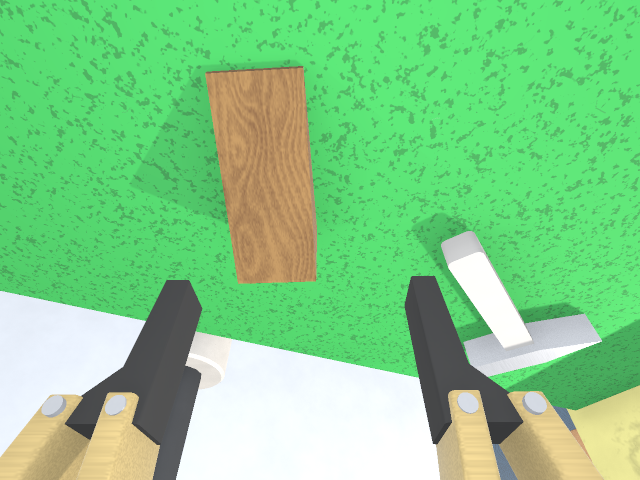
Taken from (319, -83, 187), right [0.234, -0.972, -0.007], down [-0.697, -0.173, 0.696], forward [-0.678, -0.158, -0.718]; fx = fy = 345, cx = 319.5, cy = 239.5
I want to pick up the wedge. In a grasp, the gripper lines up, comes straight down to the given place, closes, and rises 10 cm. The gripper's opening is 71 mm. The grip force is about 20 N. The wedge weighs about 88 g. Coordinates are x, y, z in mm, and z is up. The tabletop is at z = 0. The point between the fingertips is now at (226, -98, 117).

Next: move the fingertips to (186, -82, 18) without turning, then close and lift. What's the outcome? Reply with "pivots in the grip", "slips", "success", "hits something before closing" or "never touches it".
success

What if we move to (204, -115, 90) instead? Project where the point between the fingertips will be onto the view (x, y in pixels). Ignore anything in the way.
(331, 281)

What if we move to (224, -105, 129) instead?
(316, 330)

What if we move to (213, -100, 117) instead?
(298, 316)

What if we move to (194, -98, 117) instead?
(285, 341)

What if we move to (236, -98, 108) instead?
(308, 255)

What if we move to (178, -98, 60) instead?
(288, 262)

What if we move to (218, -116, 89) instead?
(340, 258)

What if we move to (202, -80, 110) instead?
(241, 309)
